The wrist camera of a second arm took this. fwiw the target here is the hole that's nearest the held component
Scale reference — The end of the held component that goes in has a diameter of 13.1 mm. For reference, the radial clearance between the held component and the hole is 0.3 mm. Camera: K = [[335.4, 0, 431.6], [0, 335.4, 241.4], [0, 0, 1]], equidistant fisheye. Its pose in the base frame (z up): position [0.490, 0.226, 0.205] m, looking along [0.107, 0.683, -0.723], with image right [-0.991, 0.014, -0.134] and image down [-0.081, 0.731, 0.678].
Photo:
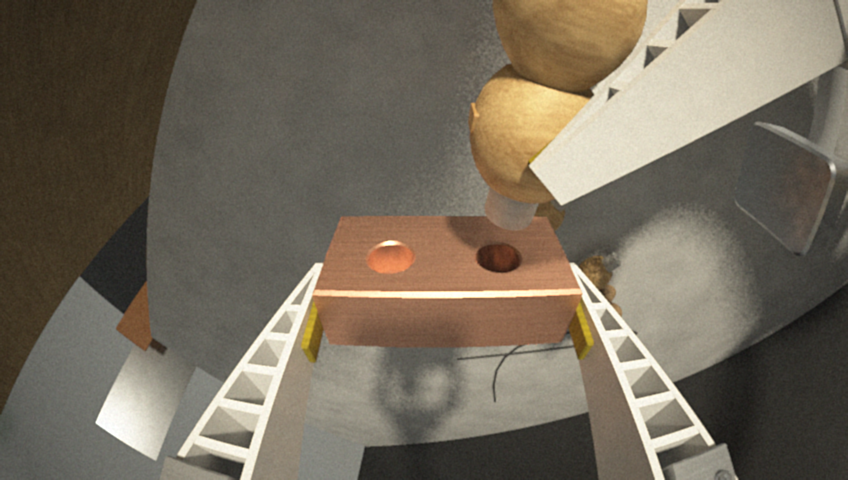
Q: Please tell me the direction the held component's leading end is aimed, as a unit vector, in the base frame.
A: [0.13, 0.99, 0.00]

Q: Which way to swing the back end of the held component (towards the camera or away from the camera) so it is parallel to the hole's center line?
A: Away

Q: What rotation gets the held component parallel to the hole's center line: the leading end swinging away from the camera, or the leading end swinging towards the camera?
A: Towards

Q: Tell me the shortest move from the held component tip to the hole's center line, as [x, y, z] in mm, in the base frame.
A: [0.6, 0.3, -3.1]

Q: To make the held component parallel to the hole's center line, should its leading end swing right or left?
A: Right

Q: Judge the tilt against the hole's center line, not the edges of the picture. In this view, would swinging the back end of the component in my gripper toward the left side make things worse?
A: No

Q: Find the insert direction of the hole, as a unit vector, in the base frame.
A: [0.00, 0.99, 0.10]

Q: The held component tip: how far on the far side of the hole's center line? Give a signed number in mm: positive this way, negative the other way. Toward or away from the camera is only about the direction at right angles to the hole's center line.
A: -3.0

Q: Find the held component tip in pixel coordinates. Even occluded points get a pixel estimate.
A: (507, 214)

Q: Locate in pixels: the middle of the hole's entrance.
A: (498, 256)

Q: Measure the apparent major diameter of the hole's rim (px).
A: 45 px

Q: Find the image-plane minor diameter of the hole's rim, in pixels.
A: 28 px

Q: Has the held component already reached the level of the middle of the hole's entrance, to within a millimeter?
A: No
